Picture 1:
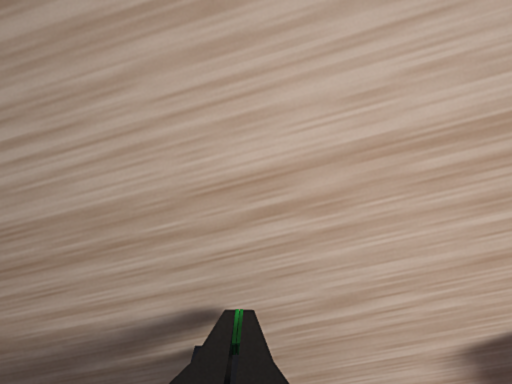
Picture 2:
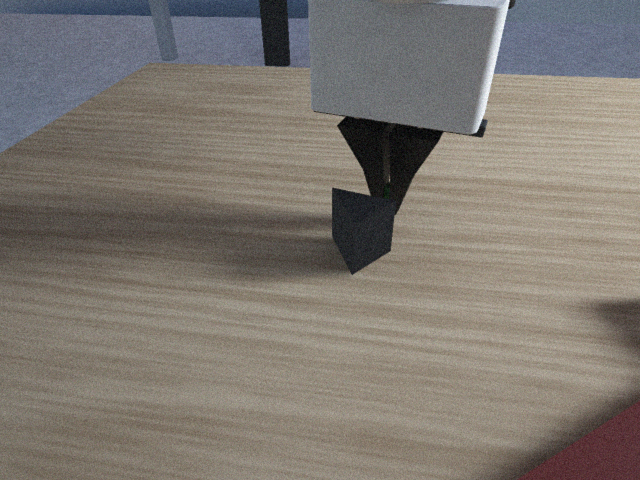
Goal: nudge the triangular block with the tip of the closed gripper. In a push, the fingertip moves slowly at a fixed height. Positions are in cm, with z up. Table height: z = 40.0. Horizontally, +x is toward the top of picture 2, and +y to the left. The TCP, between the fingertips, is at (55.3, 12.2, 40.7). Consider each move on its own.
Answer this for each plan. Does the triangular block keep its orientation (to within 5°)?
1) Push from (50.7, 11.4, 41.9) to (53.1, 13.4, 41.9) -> No.
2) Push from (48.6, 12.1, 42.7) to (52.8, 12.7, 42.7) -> No.
